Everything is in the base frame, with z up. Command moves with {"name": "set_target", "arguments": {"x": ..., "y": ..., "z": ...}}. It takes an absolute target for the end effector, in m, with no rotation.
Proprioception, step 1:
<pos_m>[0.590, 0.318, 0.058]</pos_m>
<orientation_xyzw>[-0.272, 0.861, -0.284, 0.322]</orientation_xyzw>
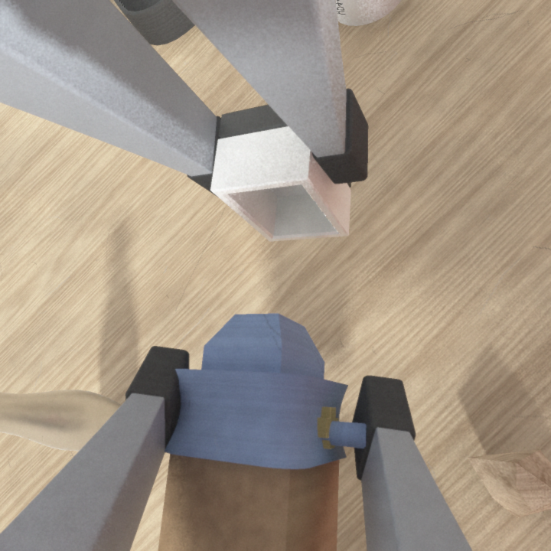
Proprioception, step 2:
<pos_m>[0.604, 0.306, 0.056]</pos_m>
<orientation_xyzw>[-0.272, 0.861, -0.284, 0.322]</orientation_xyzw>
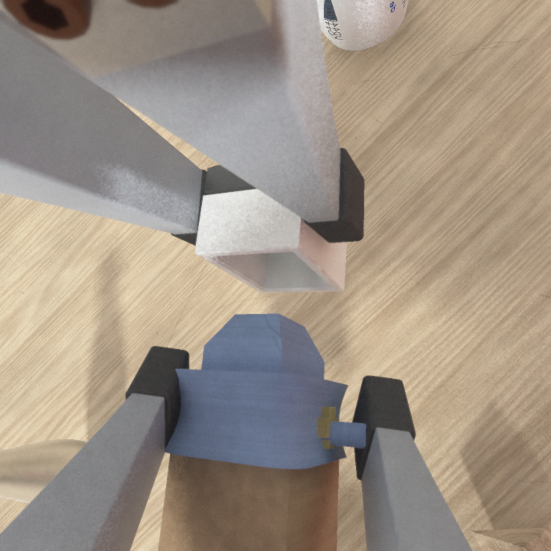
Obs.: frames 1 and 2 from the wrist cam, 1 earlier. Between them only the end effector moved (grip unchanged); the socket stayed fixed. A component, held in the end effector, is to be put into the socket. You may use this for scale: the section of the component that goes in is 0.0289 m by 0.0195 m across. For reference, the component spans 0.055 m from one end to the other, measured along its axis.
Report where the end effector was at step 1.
[0.590, 0.318, 0.058]
